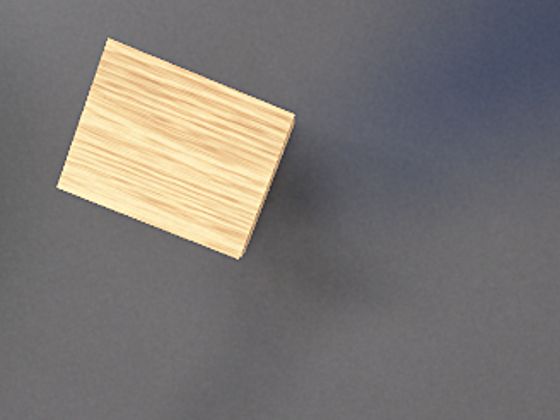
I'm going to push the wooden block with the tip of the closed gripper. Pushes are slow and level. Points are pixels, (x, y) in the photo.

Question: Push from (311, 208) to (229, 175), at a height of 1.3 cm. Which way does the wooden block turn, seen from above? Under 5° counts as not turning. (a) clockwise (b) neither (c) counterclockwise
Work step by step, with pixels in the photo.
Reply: In the photo, it goes mostly left.
The center of mass is at (181, 153).
The push's line passes through the center of mass.
Pushing left, through the center of mass, slides it with almost no turn.
Answer: b
